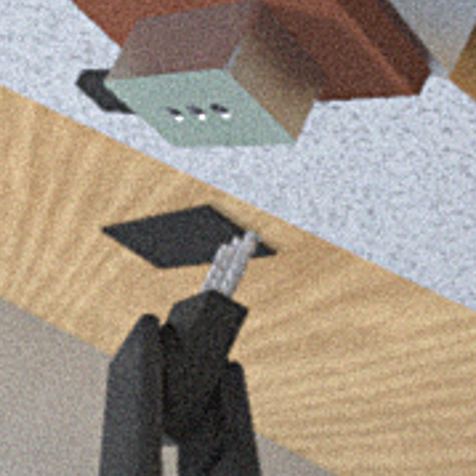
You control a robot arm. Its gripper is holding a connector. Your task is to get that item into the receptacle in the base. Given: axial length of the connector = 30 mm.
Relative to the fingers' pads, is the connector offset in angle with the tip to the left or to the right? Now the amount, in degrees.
left, 1°
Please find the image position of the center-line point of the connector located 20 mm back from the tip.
[180, 369]
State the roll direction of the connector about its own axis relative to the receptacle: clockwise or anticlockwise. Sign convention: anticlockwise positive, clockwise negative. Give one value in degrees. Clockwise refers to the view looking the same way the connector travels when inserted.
25
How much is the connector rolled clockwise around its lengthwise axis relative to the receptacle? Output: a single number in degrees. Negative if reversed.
-25
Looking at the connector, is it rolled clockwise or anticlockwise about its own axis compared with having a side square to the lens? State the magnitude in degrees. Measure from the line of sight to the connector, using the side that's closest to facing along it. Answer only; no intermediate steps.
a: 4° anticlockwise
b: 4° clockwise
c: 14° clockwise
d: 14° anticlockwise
c
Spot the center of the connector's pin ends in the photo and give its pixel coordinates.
[240, 241]
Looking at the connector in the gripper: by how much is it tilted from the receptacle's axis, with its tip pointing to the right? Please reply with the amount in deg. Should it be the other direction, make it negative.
-1
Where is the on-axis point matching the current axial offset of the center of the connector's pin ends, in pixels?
[151, 200]
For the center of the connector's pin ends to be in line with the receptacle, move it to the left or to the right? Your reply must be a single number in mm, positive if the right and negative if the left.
-13.7
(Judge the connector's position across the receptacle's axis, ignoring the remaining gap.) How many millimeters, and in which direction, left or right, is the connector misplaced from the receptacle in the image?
13.7 mm, right
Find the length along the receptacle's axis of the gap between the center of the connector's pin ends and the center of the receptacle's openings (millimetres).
14.7 mm
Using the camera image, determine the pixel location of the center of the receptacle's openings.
[196, 112]
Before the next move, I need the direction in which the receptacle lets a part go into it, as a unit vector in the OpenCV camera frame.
[0.44, -0.88, 0.17]
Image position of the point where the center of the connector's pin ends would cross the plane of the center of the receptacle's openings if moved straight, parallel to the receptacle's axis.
[284, 152]
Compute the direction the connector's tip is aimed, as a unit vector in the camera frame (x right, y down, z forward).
[0.42, -0.89, 0.16]
